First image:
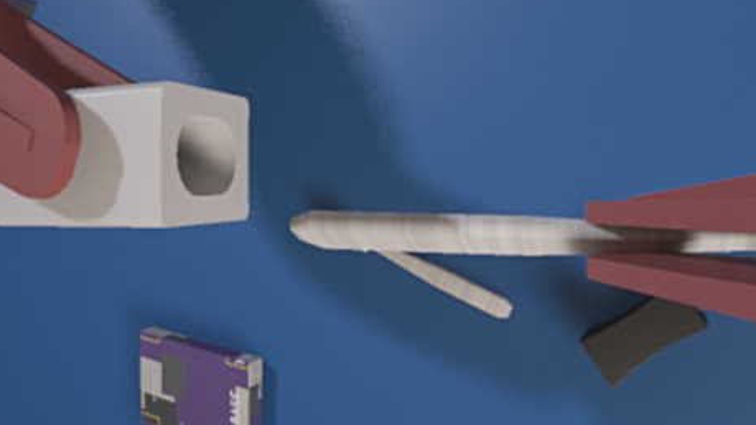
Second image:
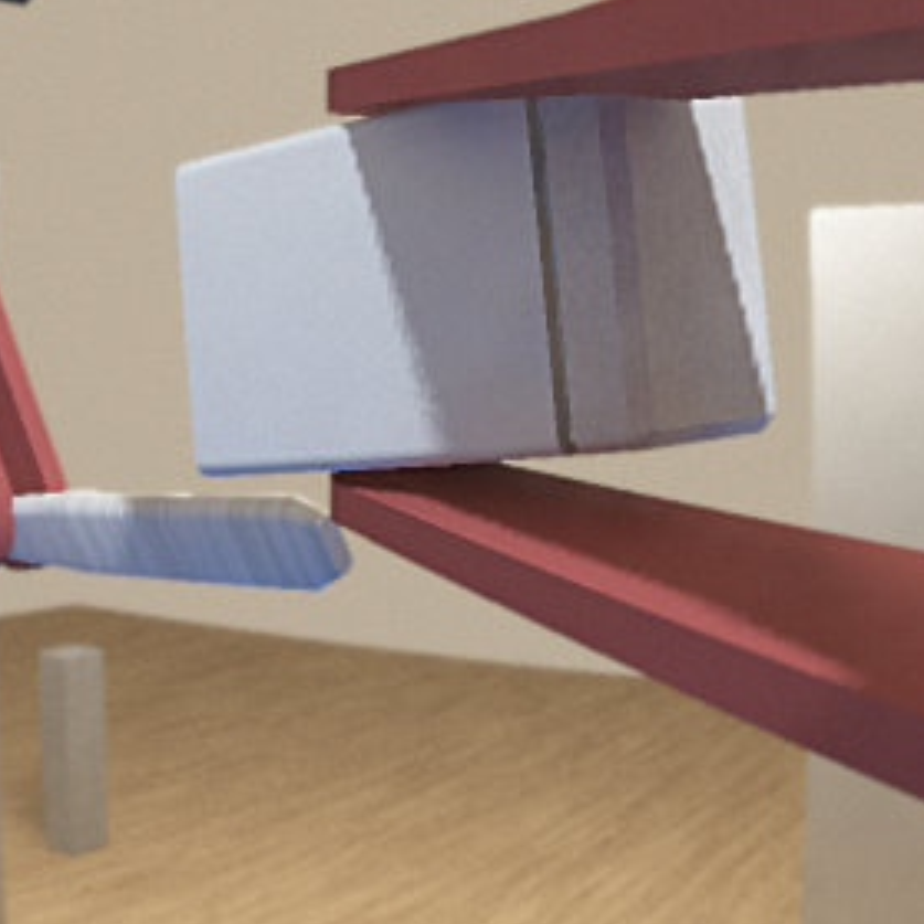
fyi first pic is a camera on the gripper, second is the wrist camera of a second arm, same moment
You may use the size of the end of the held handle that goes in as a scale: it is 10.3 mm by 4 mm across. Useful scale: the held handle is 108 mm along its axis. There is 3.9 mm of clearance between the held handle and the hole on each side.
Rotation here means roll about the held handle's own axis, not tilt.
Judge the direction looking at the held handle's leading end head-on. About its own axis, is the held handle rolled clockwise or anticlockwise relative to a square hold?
anticlockwise
